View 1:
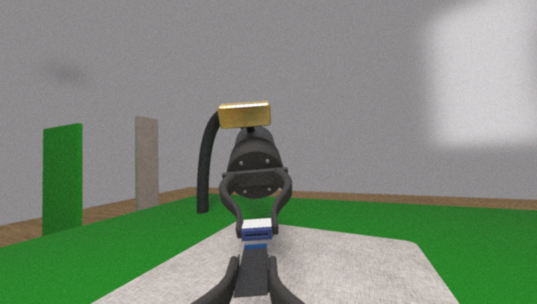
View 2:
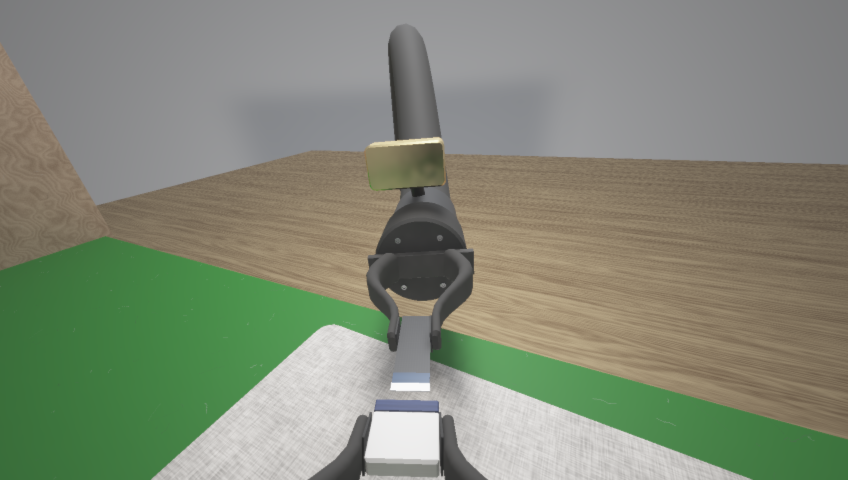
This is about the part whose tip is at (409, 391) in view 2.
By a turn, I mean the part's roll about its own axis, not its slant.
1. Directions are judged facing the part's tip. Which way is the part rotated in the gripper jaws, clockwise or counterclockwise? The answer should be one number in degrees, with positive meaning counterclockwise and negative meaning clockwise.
-4
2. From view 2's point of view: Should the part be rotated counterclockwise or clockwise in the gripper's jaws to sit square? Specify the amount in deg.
4° counterclockwise
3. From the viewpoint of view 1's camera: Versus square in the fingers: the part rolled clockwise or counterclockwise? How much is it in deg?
4° counterclockwise
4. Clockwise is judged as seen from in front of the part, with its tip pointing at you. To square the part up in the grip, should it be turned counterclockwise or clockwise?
Counterclockwise
